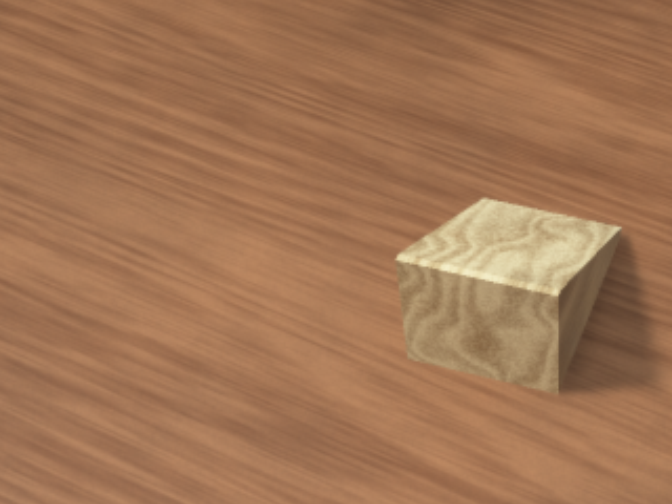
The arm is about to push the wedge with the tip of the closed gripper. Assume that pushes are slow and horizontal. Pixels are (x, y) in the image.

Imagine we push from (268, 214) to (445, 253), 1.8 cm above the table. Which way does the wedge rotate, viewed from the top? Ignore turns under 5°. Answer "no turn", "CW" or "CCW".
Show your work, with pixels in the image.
In the image, it goes mostly right.
The center of mass is at (507, 283). Projected to the push's height, it's at (507, 266).
The push's line passes through the center of mass.
Pushing right, through the center of mass, slides it with almost no turn.
Answer: no turn
